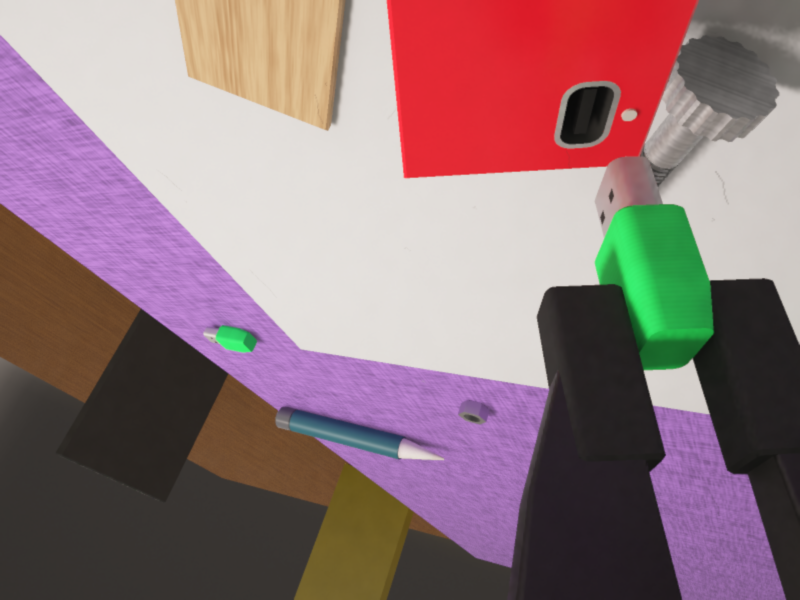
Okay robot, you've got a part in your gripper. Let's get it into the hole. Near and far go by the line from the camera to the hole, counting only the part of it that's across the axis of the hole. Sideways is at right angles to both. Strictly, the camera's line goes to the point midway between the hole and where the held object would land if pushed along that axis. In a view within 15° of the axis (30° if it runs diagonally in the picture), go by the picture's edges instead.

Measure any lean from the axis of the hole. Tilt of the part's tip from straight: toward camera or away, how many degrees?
Away, 2°
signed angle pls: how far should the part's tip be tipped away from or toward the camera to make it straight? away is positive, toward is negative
-2°
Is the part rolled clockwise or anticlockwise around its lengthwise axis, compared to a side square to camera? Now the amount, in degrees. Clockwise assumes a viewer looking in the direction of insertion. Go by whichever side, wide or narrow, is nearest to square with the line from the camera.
25 deg clockwise
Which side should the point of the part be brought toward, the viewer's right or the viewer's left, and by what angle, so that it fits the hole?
The viewer's right, 2°
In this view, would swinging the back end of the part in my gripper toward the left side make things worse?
No
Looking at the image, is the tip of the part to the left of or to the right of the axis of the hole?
right
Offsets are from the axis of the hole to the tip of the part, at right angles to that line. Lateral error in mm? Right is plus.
2.5 mm
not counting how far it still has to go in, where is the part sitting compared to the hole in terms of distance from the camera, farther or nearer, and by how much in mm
farther, 7.2 mm
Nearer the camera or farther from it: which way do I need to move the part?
Nearer the camera.
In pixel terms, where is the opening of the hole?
(586, 116)
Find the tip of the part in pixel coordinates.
(620, 181)
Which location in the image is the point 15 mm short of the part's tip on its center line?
(645, 268)
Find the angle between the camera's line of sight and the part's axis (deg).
51
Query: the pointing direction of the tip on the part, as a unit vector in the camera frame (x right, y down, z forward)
[-0.04, -0.85, 0.53]
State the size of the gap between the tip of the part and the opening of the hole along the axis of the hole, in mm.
7.1
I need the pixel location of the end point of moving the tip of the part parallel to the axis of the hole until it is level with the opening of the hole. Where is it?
(611, 144)
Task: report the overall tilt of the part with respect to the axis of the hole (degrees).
3
